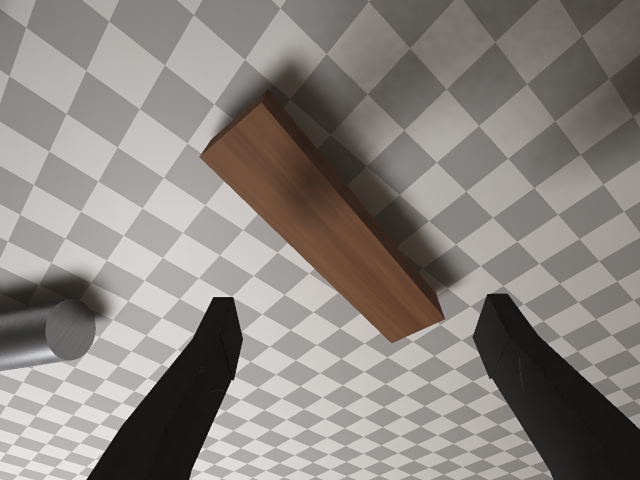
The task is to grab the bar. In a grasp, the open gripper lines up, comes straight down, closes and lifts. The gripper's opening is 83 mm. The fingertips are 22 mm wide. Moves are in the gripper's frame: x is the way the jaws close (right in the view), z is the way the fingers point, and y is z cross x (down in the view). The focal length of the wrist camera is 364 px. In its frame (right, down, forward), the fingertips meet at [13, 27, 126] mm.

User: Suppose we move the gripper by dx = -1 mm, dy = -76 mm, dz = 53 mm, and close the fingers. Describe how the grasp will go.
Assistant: The fingers miss it, and close on air.

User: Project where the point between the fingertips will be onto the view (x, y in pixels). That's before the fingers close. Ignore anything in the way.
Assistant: [351, 48]

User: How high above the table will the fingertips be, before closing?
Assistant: 7 mm

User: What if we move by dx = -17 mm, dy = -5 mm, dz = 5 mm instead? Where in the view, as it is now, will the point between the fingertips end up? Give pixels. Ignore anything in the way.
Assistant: [308, 297]

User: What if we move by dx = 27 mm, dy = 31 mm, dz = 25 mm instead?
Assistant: [411, 321]
